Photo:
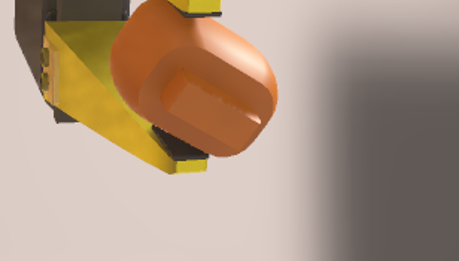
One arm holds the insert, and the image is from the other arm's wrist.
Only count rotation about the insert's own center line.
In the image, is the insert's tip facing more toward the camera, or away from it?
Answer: Toward
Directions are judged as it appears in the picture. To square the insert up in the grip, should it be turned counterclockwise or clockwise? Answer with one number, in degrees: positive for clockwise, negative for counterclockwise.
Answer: -31
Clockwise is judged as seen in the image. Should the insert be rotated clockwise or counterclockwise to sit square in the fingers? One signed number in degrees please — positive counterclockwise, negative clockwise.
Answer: 31
